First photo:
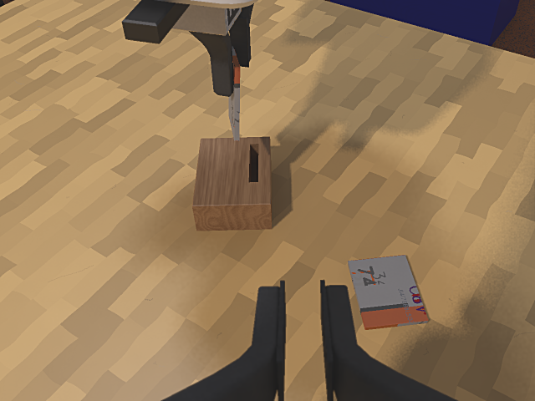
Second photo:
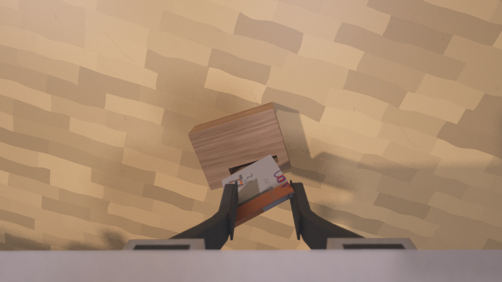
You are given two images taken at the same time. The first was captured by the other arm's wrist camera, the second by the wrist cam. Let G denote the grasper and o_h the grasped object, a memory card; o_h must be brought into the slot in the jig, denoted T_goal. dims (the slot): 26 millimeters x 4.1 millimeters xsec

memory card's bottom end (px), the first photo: (233, 128)
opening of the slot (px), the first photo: (253, 162)
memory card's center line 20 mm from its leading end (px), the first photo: (234, 84)
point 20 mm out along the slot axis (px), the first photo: (251, 127)
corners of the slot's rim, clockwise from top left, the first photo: (249, 144), (258, 143), (258, 182), (248, 182)
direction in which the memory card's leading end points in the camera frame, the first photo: [-0.04, 0.83, 0.56]
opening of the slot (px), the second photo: (253, 165)
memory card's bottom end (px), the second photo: (246, 168)
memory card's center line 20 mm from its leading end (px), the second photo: (255, 191)
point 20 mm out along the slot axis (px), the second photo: (252, 183)
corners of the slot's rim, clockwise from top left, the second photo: (228, 168), (276, 155), (278, 162), (230, 175)
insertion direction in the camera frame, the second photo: [0.05, -0.33, 0.94]
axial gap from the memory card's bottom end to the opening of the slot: 19.9 mm
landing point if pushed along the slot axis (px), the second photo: (248, 152)
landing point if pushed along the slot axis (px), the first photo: (237, 162)

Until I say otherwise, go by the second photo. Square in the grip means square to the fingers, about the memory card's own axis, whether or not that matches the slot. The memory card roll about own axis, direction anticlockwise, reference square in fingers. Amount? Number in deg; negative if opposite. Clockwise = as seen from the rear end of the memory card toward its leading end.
24.3

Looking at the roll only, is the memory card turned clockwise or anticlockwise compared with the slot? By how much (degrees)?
8.7° anticlockwise

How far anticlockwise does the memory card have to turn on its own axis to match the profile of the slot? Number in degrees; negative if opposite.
-8.7

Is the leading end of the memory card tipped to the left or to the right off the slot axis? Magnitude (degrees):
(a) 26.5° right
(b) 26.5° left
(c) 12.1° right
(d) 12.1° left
d

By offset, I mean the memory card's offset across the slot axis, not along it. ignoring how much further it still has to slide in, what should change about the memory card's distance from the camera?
make it farther

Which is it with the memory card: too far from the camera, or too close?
Too close to the camera, 7.1 mm.
